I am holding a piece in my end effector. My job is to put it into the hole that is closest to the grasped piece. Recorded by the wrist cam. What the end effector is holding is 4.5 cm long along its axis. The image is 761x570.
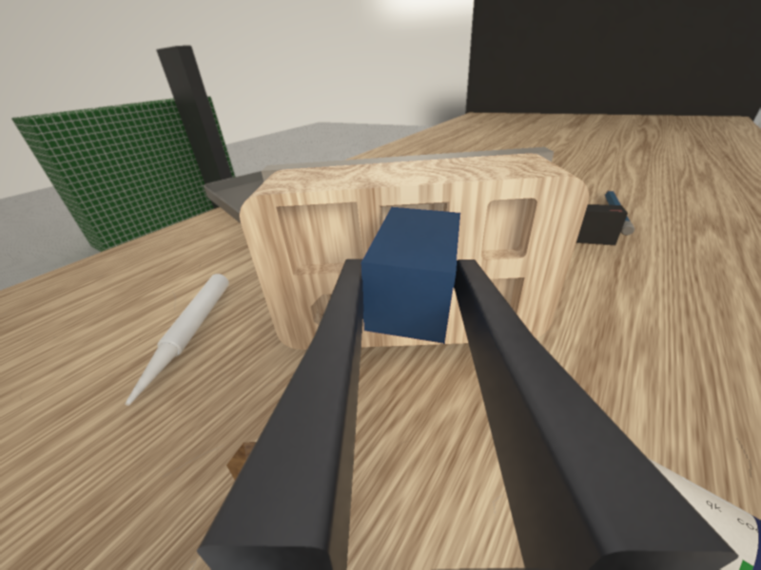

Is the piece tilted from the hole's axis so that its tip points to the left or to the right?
Right
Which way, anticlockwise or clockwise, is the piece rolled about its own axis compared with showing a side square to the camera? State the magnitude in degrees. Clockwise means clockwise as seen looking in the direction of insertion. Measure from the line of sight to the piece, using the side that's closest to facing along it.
Anticlockwise, 10°
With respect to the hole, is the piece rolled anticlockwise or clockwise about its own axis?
Clockwise
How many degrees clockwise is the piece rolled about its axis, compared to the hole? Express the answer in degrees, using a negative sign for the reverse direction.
4
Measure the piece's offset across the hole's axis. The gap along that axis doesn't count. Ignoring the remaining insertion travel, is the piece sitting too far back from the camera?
No.
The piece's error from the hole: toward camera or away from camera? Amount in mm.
Toward camera, 1.0 mm.
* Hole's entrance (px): (414, 236)
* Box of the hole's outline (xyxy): [380, 203, 447, 264]
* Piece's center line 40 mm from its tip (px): (407, 296)
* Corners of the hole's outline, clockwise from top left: (380, 207), (447, 203), (444, 261), (384, 264)
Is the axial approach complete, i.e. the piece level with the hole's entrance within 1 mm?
No
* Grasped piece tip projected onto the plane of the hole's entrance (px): (421, 232)
